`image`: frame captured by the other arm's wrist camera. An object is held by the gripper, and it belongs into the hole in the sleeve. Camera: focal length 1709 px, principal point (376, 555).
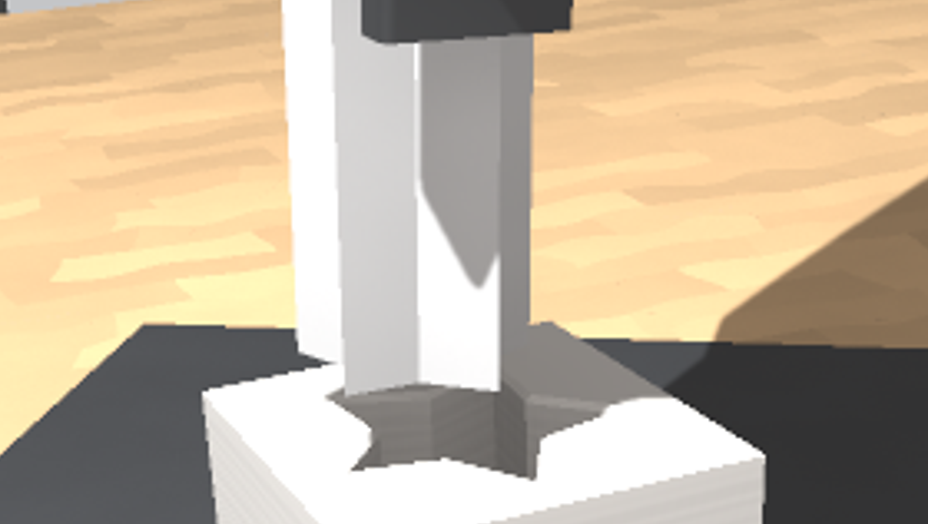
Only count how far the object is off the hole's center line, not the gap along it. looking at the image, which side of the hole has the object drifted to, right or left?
left
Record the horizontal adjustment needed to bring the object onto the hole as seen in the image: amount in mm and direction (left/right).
5.3 mm right
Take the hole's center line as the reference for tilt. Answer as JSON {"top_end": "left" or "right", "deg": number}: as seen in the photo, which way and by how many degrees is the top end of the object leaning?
{"top_end": "right", "deg": 2}
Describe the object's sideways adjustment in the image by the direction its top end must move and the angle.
Left, 2°
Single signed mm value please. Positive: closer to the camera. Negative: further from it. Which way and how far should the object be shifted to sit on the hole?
3.0
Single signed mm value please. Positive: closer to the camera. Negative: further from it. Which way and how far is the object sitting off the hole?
-3.0
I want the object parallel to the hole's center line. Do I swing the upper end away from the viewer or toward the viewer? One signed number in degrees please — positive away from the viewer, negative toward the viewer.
-2
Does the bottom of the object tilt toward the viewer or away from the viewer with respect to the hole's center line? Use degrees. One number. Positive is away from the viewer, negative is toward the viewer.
-2
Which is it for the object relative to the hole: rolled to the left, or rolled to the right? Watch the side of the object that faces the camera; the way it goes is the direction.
Right
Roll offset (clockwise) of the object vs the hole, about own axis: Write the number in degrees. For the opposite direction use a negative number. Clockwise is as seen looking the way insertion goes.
-16
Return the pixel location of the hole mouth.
(464, 421)
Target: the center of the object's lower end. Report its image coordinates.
(415, 360)
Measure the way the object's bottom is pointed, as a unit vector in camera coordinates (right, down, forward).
[0.02, 0.91, 0.42]
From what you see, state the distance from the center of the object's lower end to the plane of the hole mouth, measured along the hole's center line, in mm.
6.6 mm
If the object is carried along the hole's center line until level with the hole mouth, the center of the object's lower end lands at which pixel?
(418, 413)
